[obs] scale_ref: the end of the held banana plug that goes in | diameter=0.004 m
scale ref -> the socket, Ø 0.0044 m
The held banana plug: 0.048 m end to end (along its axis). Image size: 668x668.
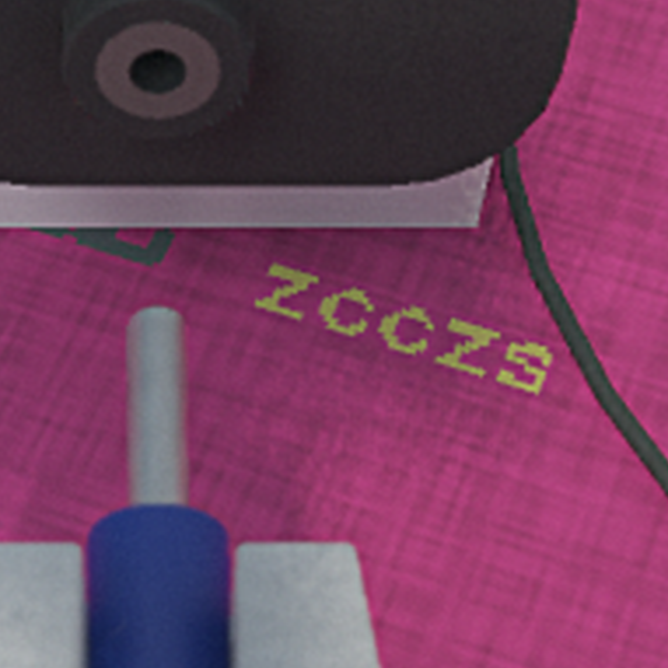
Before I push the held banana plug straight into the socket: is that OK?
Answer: Yes. It's lined up and straight, so slide it straight in.
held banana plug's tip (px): [157, 319]
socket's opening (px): [157, 71]
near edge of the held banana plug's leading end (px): [157, 306]
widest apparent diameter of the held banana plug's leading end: 40 px
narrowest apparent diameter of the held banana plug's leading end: 26 px
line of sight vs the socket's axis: 44 deg
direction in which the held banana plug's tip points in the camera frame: [0.00, -0.90, 0.43]
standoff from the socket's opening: 22.9 mm
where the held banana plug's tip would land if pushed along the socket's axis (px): [157, 73]
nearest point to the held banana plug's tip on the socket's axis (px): [157, 317]
